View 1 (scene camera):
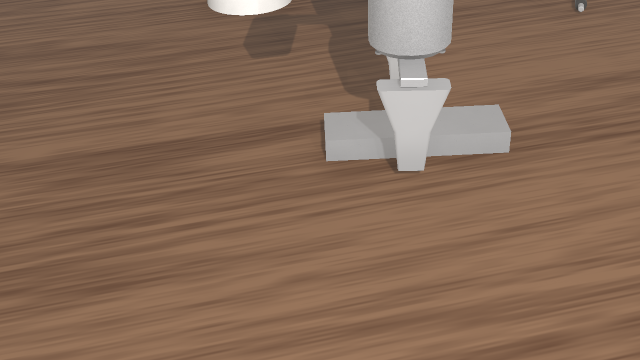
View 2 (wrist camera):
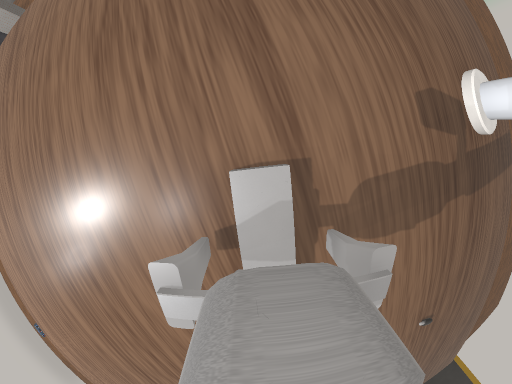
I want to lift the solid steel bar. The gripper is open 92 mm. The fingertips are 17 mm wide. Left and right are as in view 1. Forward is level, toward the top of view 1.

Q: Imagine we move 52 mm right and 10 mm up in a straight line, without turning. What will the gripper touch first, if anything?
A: Nothing
